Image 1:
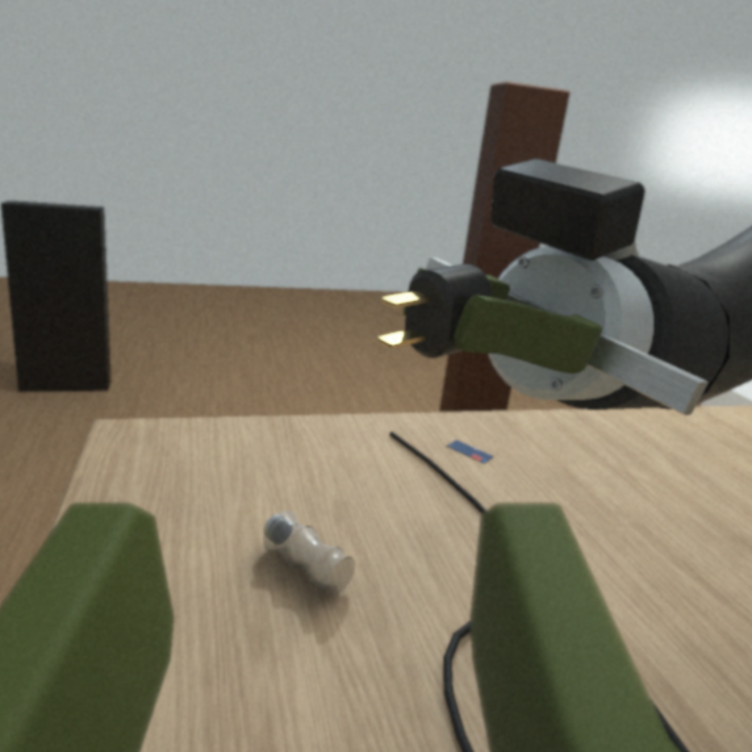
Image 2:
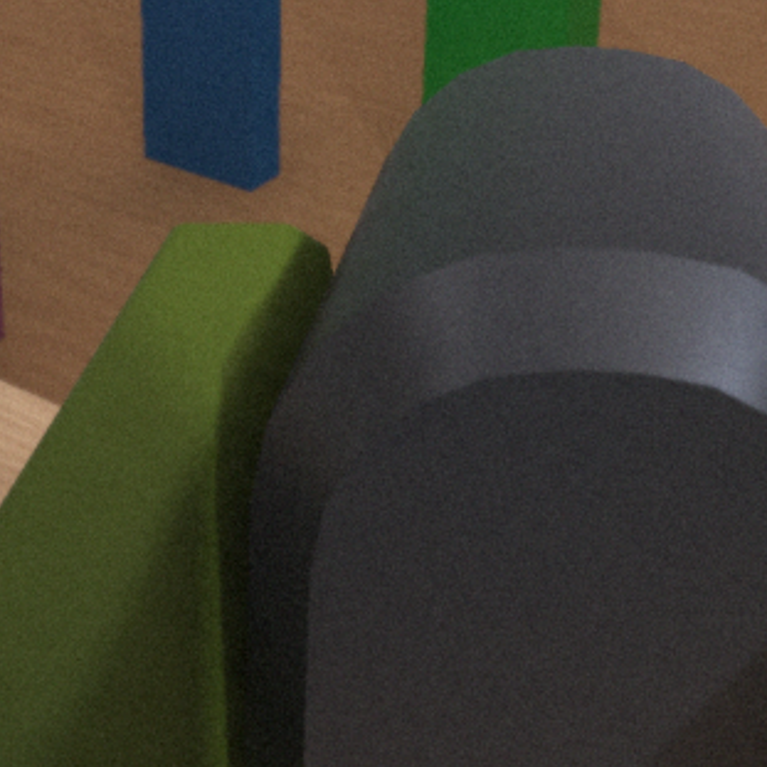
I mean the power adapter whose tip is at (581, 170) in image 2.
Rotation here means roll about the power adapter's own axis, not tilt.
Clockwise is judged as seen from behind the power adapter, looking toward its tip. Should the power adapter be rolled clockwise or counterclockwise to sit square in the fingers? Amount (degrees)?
counterclockwise, 5°
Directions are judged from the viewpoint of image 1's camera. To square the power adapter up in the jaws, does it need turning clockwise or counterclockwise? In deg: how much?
clockwise, 5°
